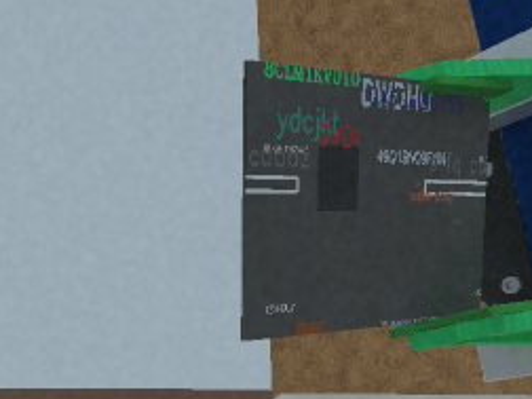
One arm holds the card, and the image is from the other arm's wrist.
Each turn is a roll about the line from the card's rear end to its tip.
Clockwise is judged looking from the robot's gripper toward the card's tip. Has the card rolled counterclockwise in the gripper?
Yes
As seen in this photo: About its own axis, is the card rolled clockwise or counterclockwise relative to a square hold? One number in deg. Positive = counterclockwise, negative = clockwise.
-14
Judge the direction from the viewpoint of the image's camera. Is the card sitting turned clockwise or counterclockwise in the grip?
Clockwise
